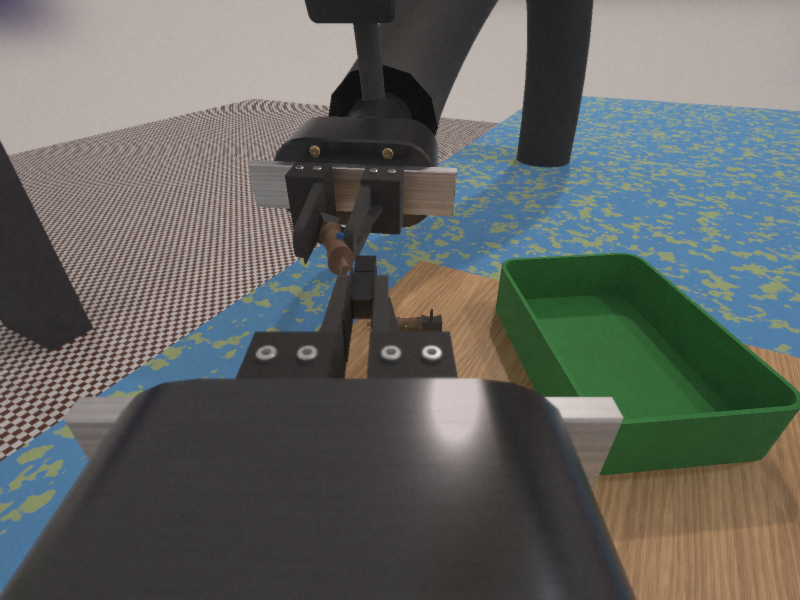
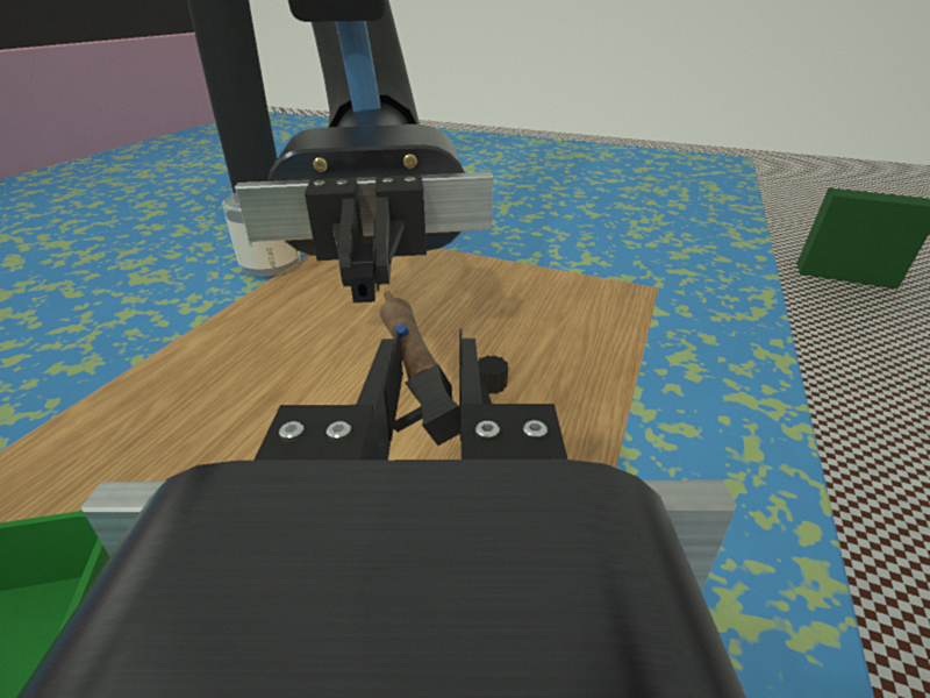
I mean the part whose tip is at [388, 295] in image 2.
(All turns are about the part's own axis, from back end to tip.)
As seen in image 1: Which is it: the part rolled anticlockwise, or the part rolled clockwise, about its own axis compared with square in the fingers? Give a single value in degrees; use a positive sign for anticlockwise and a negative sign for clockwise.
-20
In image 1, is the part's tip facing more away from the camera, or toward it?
Toward
